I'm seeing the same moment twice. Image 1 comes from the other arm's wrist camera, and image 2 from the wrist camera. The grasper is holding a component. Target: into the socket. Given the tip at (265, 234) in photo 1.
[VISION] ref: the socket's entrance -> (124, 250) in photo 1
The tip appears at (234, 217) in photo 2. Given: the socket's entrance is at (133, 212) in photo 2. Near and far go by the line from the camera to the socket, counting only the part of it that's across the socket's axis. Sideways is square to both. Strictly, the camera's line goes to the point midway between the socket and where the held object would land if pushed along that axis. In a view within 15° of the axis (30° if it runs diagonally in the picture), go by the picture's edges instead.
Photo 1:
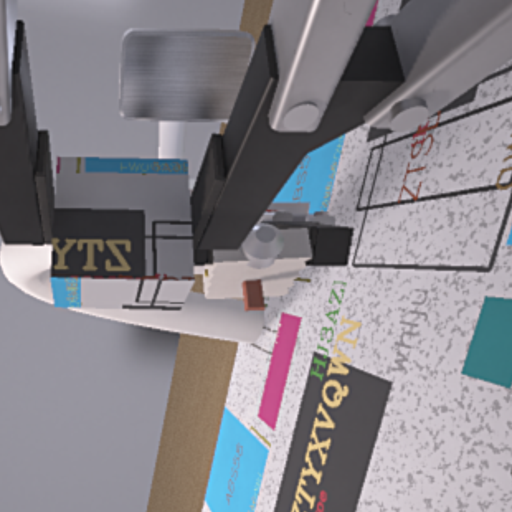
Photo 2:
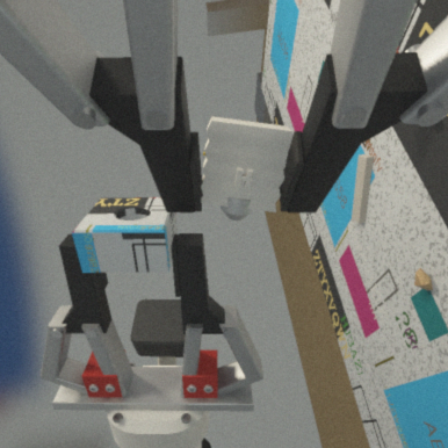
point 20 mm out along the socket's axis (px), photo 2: (124, 155)
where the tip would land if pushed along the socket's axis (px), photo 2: (234, 218)
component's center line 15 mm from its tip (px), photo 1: (252, 263)

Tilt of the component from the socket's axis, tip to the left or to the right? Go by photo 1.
left
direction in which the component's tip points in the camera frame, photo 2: [-0.11, 0.82, 0.55]

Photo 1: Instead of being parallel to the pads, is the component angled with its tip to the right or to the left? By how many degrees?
7.3° left

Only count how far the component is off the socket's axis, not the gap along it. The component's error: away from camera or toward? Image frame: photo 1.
Away from the camera.

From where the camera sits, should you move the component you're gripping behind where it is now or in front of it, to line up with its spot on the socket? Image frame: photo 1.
In front
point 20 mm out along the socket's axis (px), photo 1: (119, 285)
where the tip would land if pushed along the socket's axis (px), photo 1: (266, 233)
